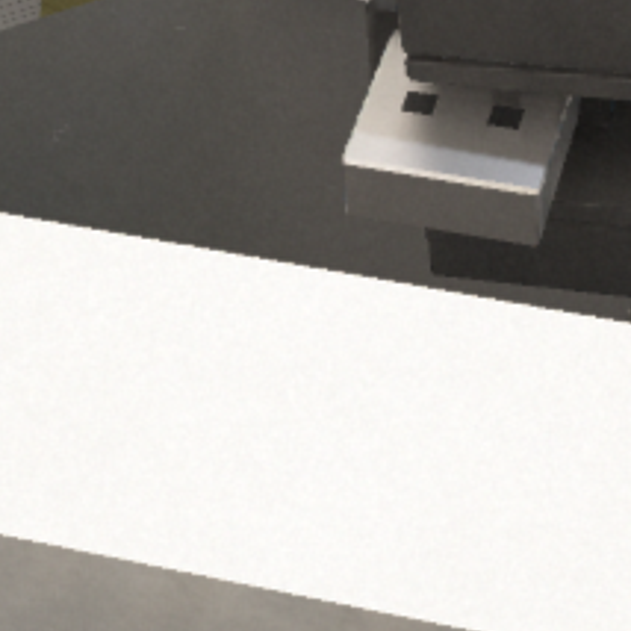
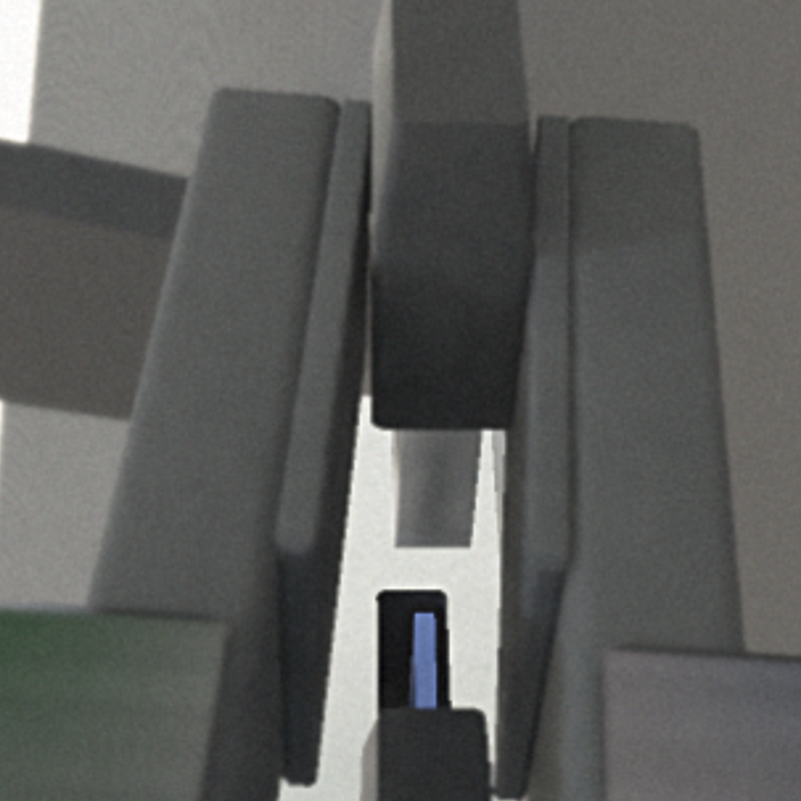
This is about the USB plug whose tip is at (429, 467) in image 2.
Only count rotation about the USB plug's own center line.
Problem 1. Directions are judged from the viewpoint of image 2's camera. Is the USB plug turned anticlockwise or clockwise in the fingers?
Anticlockwise
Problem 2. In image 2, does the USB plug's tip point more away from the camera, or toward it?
Away
